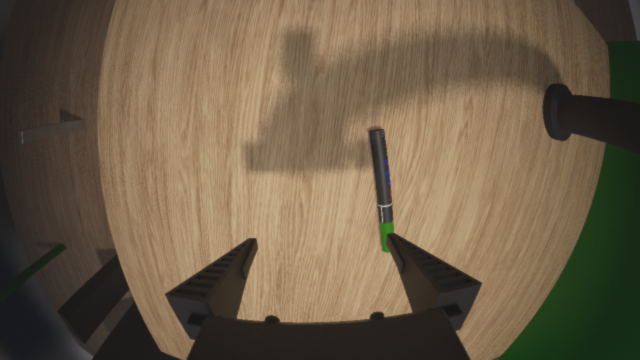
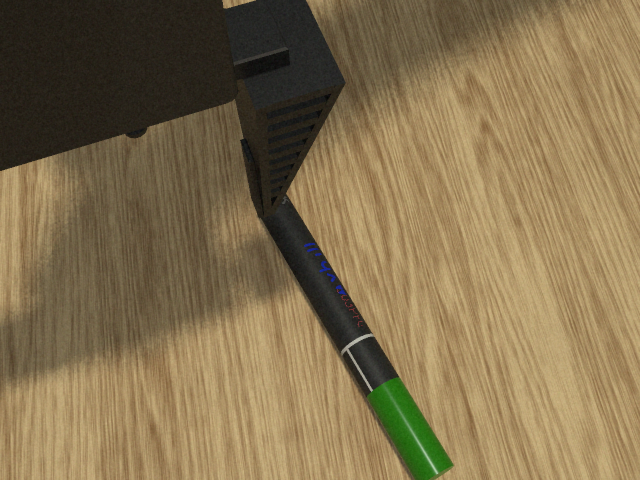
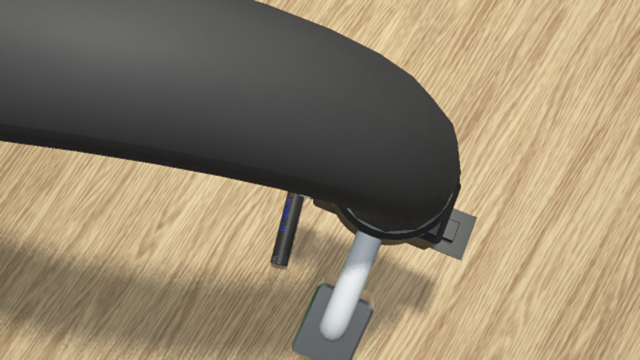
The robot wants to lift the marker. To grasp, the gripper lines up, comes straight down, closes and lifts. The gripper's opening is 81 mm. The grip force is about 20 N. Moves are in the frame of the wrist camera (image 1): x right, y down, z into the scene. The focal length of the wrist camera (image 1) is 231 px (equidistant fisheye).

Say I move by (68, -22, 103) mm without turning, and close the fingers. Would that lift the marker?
Yes

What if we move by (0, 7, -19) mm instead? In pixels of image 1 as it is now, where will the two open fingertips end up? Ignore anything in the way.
(249, 263) and (394, 258)

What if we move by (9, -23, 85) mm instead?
(288, 196) and (371, 193)

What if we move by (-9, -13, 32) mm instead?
(256, 215) and (363, 211)

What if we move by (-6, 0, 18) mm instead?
(255, 236) and (370, 232)

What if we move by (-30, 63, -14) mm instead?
(218, 329) and (338, 335)

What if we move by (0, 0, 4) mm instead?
(259, 241) and (384, 237)

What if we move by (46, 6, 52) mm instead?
(328, 234) and (418, 228)

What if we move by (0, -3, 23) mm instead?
(265, 230) and (377, 226)
